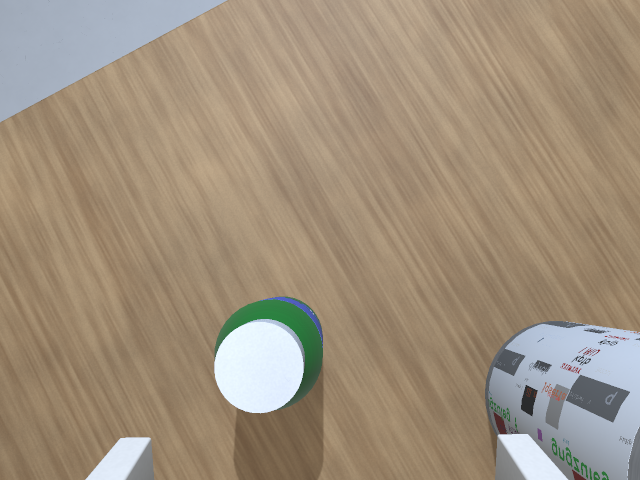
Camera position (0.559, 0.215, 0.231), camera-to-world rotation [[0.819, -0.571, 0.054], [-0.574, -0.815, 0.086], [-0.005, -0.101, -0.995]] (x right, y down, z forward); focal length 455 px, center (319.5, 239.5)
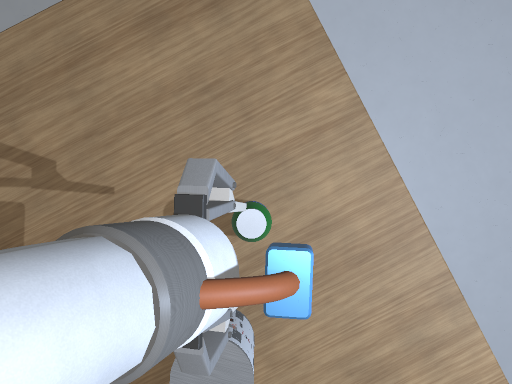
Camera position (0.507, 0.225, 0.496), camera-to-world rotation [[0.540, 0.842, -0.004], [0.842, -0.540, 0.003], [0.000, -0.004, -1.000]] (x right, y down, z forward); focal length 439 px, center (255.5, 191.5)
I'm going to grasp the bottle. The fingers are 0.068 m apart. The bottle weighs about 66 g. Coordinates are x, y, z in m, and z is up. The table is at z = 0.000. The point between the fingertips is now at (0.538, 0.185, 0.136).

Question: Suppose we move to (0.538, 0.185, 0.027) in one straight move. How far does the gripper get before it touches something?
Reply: About 0.070 m
